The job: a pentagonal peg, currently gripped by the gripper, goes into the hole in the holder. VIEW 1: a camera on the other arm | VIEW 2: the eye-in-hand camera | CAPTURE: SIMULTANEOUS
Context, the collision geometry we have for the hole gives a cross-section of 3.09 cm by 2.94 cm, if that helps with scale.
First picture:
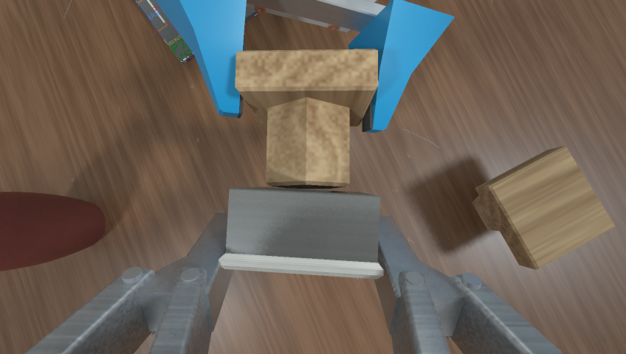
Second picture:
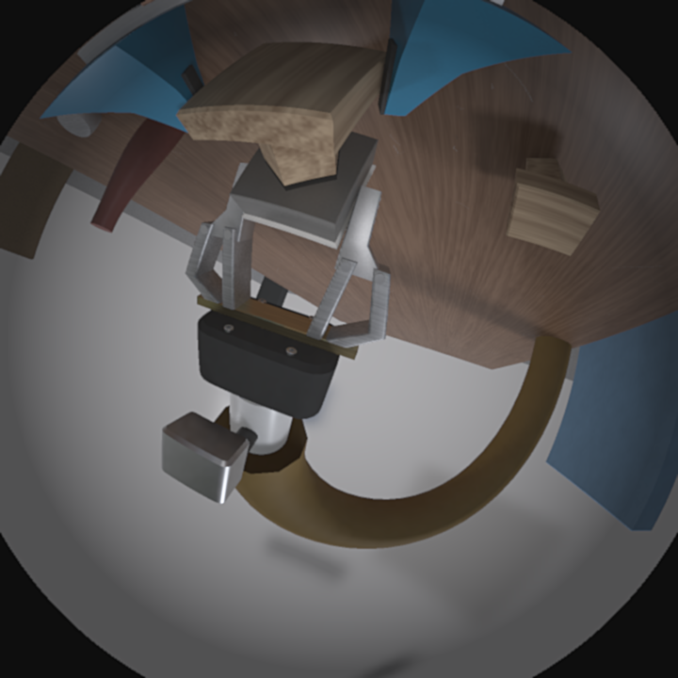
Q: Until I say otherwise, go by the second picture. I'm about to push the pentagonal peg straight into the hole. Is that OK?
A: No. Swing the pentagonal peg's tail end 5° toward the camera, pivoting on its leading end. Then slide it straight in.
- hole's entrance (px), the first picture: (307, 190)
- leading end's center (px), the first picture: (308, 187)
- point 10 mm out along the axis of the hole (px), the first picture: (309, 163)
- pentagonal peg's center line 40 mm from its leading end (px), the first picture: (309, 83)
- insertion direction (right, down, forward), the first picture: [-0.05, 1.00, -0.02]
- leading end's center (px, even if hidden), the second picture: (304, 158)
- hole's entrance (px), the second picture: (304, 159)
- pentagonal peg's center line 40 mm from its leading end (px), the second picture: (288, 71)
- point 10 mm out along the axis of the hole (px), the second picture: (301, 143)
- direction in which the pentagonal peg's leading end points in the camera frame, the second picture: [0.00, 0.02, 1.00]
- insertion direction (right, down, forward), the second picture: [-0.02, -0.06, 1.00]
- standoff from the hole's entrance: 1.2 mm
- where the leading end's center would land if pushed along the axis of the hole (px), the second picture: (304, 160)
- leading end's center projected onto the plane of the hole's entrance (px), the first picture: (307, 190)
